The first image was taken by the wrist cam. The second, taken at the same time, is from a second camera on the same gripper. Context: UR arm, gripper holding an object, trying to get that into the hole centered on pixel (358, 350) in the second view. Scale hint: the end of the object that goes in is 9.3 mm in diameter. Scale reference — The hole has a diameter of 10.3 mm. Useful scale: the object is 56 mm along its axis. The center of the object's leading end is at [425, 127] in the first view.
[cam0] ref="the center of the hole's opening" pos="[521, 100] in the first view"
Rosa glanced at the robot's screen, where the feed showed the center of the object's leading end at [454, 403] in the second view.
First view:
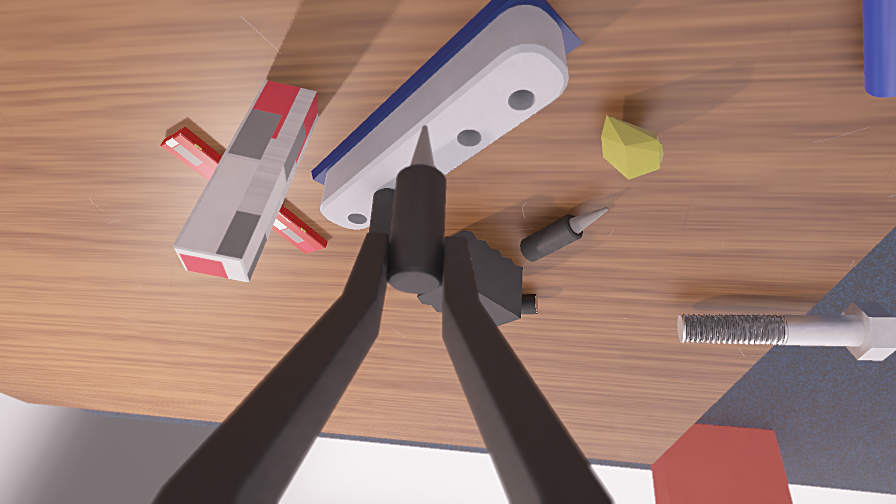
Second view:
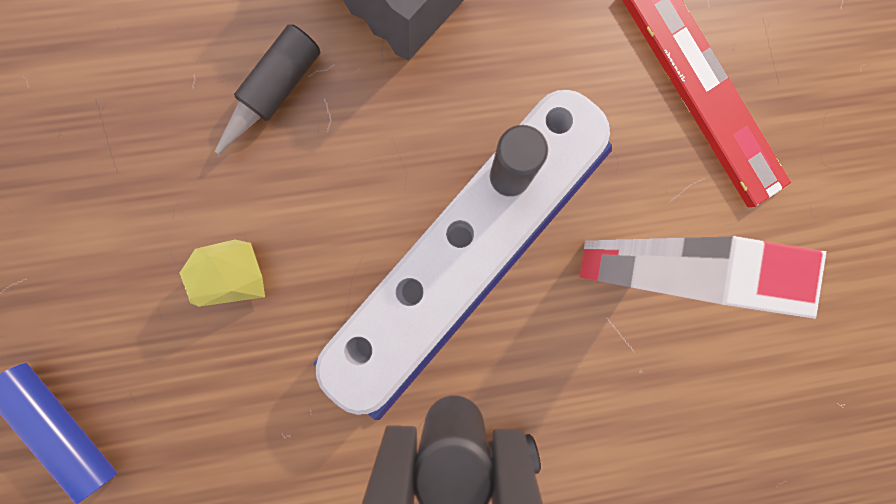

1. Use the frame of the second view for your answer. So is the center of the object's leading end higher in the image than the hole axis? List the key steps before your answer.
Tip at [454, 403], hole at [358, 350]
Gap along the axis ≈ 27.1 mm
Pushed straight in, it lands at [455, 385]
Its miss has a component of 34.2 px down in the image
Scale that way ≈ 2.83 px/mm
Offset = 34.2 / 2.83 = 12.1 mm
Answer: no

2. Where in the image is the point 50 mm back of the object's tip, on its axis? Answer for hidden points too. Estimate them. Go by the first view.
[415, 262]

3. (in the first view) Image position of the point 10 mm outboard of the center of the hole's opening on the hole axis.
[523, 119]

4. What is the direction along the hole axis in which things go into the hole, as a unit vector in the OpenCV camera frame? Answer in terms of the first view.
[0.02, -0.87, 0.49]

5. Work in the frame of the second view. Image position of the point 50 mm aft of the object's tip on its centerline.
[453, 468]

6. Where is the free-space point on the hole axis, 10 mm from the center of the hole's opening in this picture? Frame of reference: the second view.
[352, 354]

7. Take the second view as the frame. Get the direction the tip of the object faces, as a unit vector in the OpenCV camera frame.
[0.02, 0.07, 1.00]

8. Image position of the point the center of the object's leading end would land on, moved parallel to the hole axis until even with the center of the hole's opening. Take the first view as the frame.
[428, 70]
